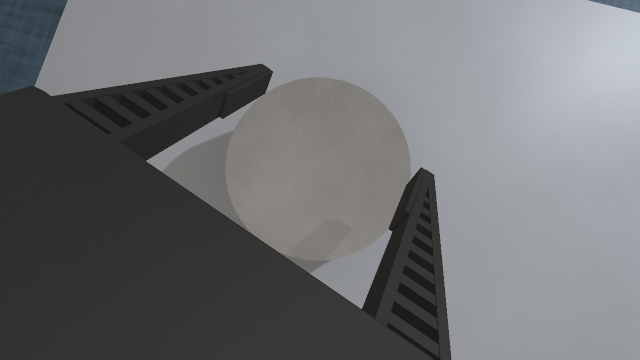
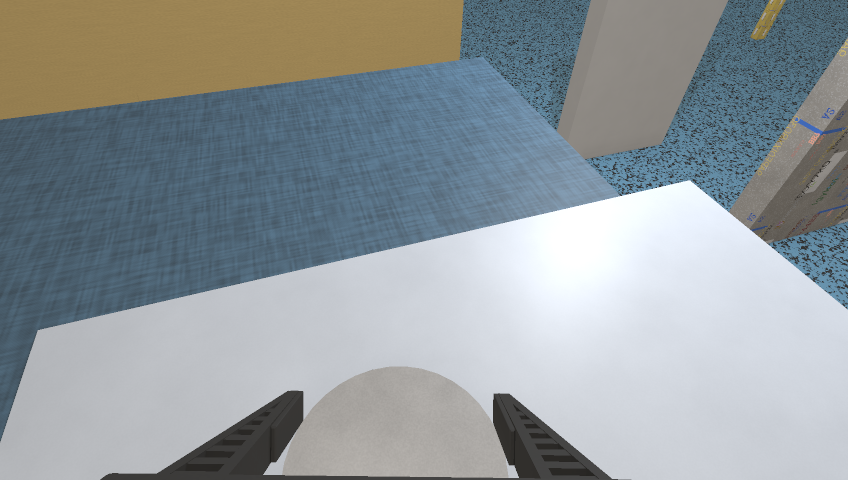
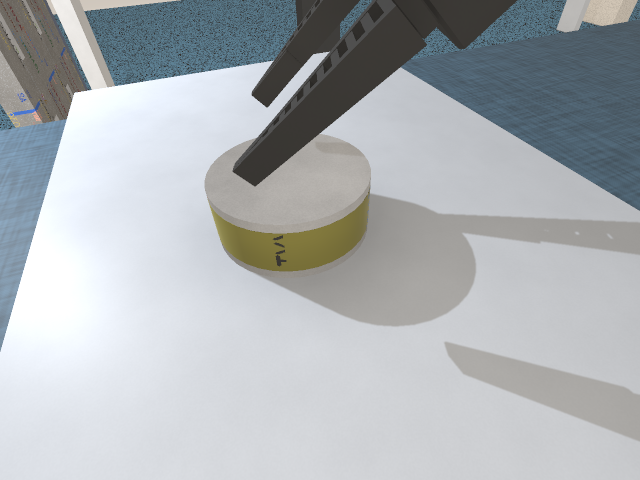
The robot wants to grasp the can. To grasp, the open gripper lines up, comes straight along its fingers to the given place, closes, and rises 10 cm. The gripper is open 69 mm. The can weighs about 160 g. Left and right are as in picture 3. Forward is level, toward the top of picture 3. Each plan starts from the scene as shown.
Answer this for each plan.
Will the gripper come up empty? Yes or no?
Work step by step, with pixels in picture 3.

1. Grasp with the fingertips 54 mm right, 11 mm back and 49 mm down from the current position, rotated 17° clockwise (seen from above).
Open fingertips: (351, 267) and (373, 185)
Their height above the table: 8 mm
Way in: clear.
The fingers overlap it by 8 mm from their tips.
They meet a corner or a slope.
That's too steep for friction to hold.
Answer: Yes

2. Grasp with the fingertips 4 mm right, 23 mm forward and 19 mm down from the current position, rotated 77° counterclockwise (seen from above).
Open fingertips: (214, 140) and (333, 147)
Their height above the table: 38 mm
Way in: a finger hits the can at (337, 149).
Answer: Yes
